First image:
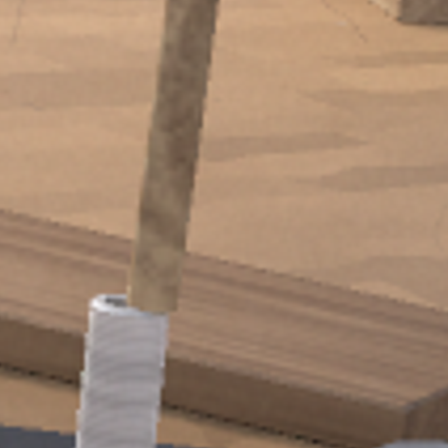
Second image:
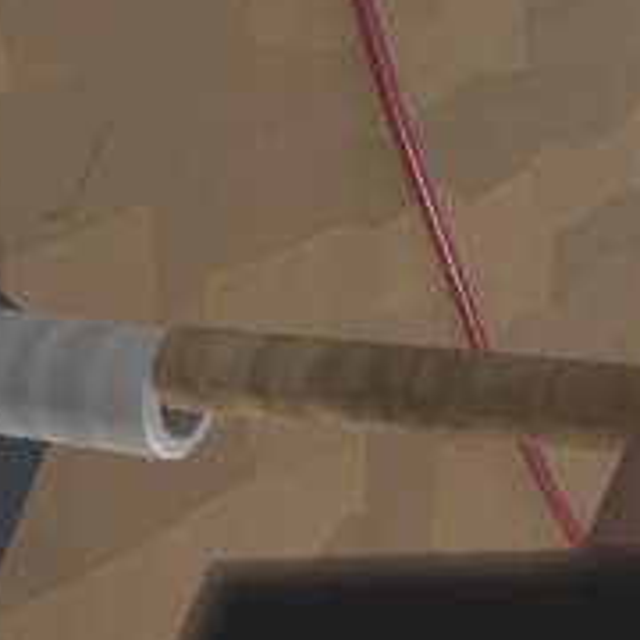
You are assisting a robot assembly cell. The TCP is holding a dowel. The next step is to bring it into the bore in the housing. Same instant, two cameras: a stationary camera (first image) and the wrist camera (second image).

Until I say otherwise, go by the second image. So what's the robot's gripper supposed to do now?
Tilt the dowel's back end 2 degrees toward the bottom of the picture, pivoting on its tip. Move the dowel 1.9 mm toward the bottom of the picture and 1.7 mm away from the viewer. Then slide it straight in.
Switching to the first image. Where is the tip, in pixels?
(151, 305)
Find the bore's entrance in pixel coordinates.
(130, 302)
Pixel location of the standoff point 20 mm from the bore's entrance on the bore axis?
(151, 113)
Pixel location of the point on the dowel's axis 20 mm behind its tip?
(176, 118)
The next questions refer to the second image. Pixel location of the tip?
(178, 366)
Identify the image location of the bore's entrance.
(185, 396)
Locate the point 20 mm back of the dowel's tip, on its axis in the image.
(462, 393)
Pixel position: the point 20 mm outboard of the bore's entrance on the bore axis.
(466, 436)
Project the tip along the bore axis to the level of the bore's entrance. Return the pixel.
(175, 366)
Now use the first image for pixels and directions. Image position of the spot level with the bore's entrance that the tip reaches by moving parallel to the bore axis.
(151, 307)
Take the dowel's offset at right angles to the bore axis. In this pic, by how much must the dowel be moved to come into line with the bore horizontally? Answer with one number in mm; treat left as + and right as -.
+2.2 mm
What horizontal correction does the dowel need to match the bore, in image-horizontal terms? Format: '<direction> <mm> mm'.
left 2.2 mm
